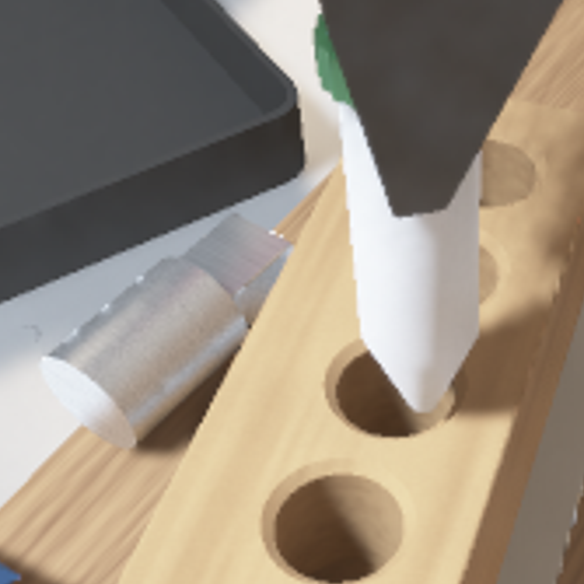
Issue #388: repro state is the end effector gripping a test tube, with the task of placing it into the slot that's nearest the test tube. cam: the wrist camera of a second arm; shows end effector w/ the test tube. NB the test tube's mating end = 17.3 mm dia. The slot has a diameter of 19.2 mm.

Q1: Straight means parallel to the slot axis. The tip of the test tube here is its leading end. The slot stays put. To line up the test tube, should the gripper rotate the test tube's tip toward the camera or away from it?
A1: Rotate the tip 7° away from the camera.
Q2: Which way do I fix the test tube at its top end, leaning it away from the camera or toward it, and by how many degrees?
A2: Toward the camera, 7°
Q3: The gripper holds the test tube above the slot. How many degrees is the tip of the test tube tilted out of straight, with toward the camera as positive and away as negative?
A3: +7°
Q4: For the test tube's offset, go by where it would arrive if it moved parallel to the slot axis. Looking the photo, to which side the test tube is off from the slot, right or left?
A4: Right
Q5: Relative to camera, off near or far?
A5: Near
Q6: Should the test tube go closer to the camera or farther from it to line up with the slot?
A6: Farther
